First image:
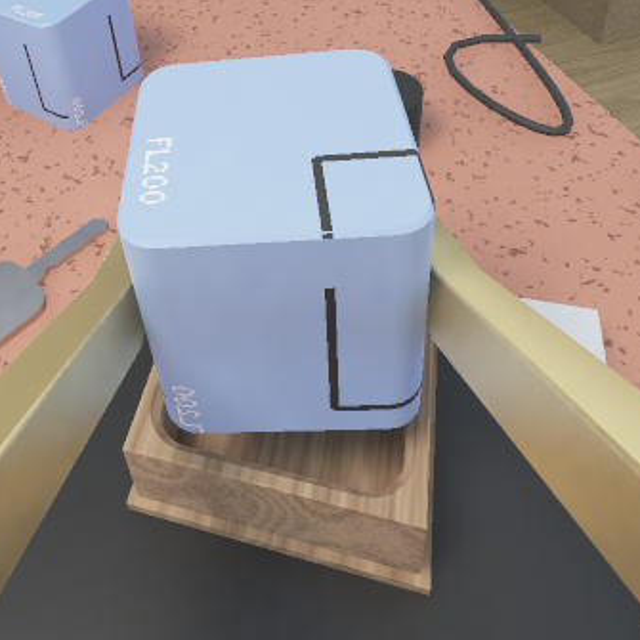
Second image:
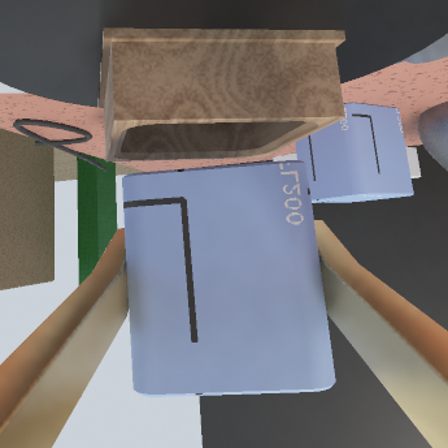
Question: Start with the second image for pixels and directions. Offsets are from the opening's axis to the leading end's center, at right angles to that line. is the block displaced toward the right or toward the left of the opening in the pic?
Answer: toward the right
